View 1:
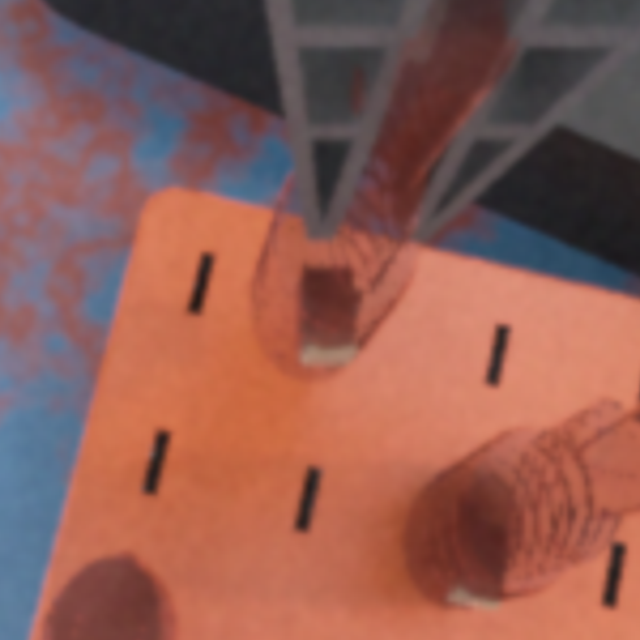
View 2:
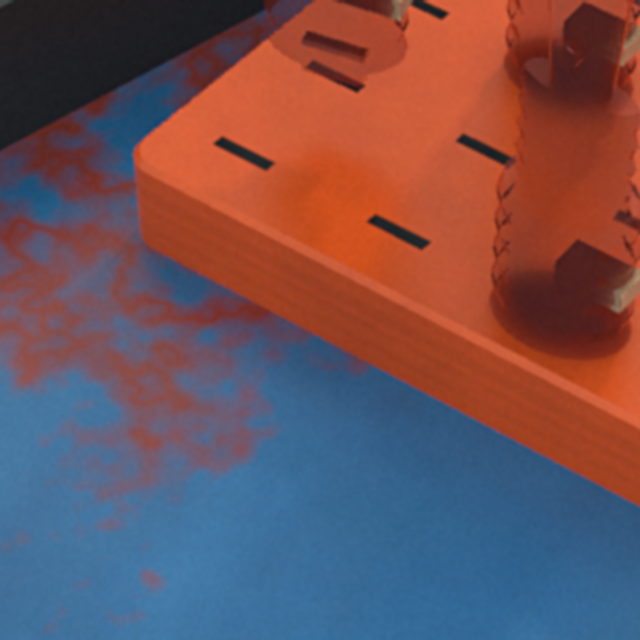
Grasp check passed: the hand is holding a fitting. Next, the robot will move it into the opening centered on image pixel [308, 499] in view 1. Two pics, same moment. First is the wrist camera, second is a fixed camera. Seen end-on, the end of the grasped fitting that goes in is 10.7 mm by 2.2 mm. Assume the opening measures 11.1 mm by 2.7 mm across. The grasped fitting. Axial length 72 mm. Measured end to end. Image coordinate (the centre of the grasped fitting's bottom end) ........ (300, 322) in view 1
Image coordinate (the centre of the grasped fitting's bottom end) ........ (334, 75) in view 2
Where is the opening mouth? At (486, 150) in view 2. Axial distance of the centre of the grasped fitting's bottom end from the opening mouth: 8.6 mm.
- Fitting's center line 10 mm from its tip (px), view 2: (335, 27)
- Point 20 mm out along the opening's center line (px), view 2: (491, 53)
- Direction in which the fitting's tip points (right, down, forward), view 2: [-0.10, 0.61, 0.79]
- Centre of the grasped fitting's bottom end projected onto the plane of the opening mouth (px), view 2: (334, 116)
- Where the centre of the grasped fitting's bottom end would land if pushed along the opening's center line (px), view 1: (290, 341)
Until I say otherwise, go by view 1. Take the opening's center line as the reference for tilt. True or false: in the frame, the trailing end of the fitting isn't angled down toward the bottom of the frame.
False
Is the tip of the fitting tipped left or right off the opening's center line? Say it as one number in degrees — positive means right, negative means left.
1
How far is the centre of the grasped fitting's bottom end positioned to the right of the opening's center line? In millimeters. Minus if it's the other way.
-2.2
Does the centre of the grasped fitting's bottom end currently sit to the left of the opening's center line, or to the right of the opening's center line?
Left
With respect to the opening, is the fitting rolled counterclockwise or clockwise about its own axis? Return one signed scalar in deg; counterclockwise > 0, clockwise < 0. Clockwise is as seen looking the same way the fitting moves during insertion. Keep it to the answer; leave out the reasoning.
14
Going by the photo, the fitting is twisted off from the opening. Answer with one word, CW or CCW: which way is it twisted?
CCW
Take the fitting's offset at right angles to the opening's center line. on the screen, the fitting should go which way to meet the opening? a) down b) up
a
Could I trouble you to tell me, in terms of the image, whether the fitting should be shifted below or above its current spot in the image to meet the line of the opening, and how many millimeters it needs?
Below, 26.3 mm
